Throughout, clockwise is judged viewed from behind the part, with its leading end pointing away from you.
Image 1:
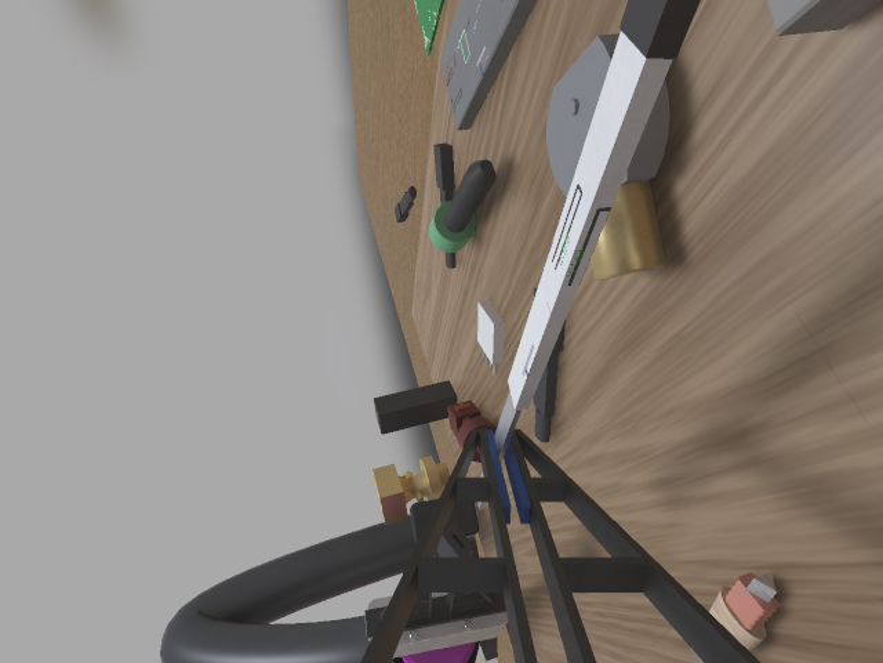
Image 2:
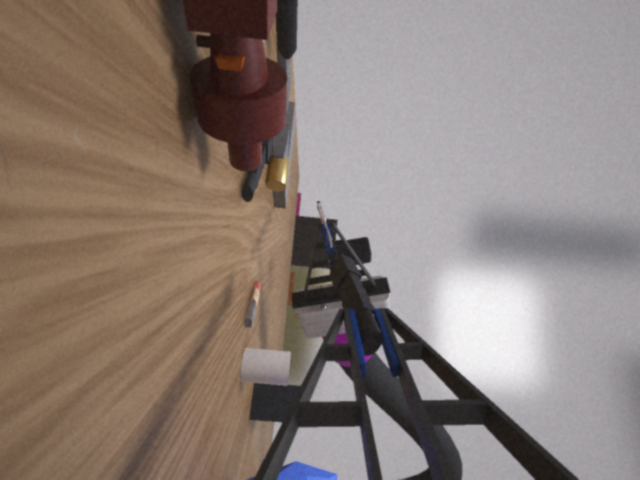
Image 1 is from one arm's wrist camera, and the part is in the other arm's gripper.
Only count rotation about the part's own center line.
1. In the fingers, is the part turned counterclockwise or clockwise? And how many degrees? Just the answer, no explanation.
Clockwise, 29°
